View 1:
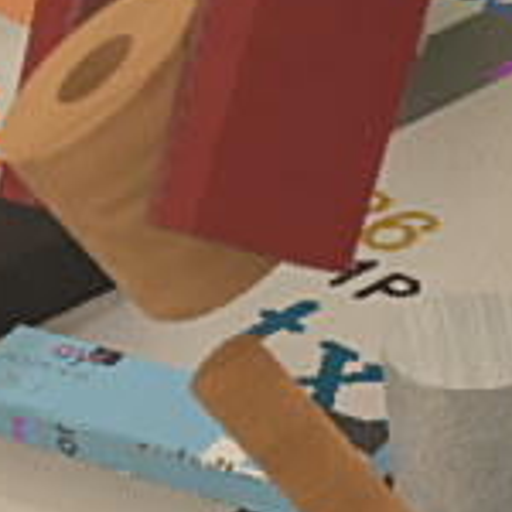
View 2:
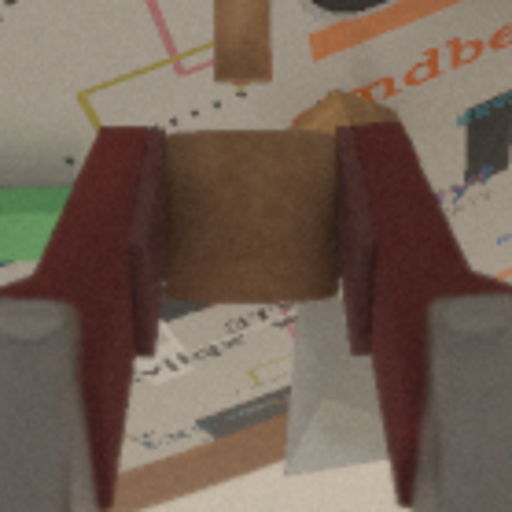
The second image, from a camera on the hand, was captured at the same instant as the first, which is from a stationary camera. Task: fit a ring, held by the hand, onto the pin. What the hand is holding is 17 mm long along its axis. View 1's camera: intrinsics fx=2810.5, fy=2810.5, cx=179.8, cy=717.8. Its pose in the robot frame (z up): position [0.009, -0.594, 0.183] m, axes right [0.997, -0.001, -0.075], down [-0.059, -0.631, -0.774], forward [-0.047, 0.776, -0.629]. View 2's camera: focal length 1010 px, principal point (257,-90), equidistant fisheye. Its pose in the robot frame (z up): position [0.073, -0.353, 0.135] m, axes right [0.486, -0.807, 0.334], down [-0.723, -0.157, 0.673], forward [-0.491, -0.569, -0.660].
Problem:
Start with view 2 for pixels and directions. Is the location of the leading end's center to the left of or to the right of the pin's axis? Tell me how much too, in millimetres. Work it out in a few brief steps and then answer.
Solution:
Leading end at (250,134), pin at (243,81)
Gap along the axis ≈ 6.4 mm
Pushed straight on, it lands at (250,73)
Its miss has a component of 7.1 px right
Scale that way ≈ 9.32 px/mm
Offset = 7.1 / 9.32 = 0.8 mm
So: 0.8 mm right
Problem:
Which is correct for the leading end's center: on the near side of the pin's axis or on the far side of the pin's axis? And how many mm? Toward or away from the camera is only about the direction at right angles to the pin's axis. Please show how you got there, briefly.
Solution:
View 2: leading end at (250,134), pin at (243,81)
View 1: leading end at (238,235), pin at (224,365)
Let g be the gap along the axis, d the offset away from view 2's camera, and s the offset to the right in view 2
s ≈ 0.8 mm
In view 2 it looks 5.5 mm out along the axis: 0.99 g + 0.12 d = 5.5
In view 1 it looks 7.0 mm across the axis (right is positive): -0.96 d + 0.27 s = 7.0
Solving: g = 6.4 mm, d = -7.1 mm
So: 7.1 mm to the near side
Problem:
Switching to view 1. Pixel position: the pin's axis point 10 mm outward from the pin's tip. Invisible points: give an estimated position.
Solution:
(139,271)
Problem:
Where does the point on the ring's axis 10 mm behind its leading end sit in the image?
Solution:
(152,136)
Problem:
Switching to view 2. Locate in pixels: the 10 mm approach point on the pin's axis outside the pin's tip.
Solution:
(244,171)
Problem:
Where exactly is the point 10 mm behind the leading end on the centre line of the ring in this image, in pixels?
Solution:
(251,232)
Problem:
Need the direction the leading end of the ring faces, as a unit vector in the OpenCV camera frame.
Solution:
[-0.01, -0.96, 0.28]
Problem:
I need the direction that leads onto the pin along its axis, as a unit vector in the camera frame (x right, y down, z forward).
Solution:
[-0.01, -0.96, 0.28]
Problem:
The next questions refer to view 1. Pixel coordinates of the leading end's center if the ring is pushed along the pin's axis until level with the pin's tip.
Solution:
(290,295)
